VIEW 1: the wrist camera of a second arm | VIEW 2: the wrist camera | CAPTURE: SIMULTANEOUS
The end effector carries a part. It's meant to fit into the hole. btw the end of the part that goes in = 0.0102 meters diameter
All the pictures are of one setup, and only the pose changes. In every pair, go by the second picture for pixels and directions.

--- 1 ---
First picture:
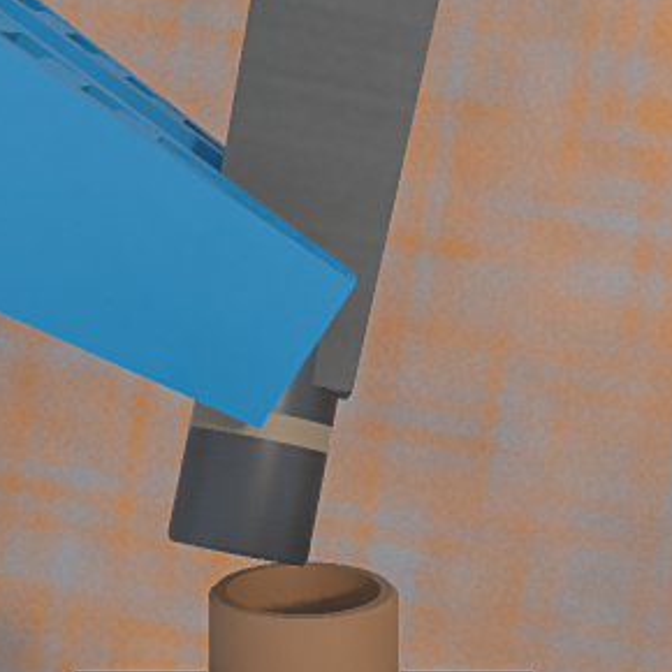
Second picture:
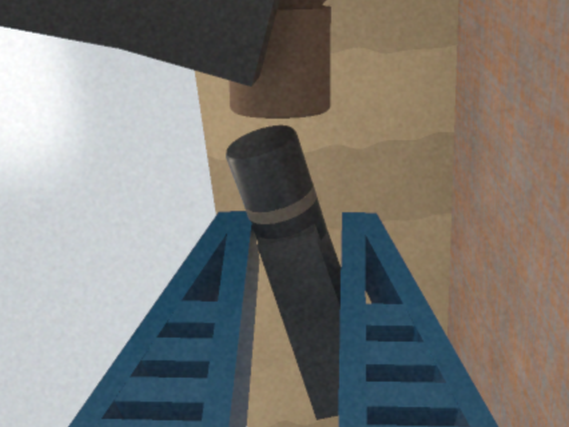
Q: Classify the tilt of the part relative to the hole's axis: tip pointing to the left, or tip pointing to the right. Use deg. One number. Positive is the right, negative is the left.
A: -16.6
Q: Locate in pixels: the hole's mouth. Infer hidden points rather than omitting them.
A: (280, 110)
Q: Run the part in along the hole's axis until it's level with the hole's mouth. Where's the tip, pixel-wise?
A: (259, 116)

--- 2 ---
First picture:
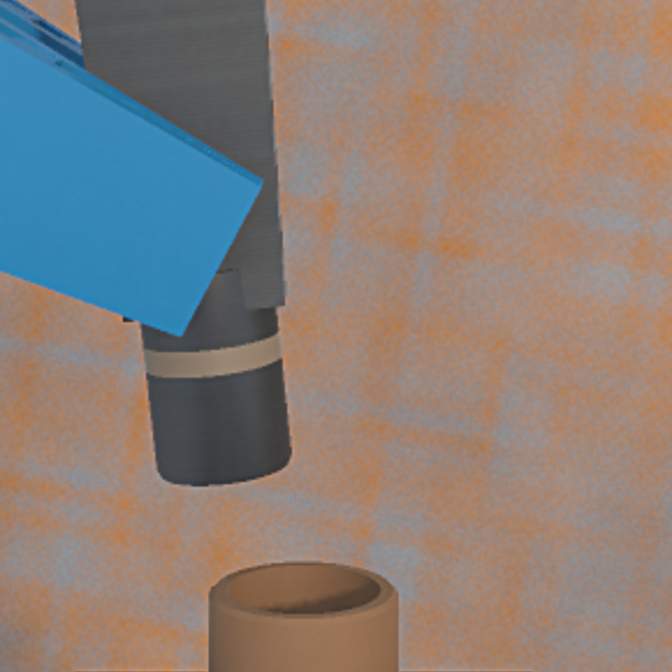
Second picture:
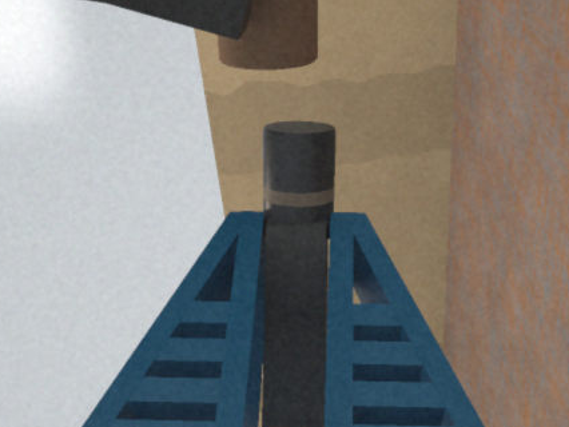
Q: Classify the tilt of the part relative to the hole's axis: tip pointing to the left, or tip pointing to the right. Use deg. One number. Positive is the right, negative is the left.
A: +1.6
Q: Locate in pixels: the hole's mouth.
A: (268, 60)
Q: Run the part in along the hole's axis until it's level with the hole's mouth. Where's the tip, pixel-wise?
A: (298, 69)
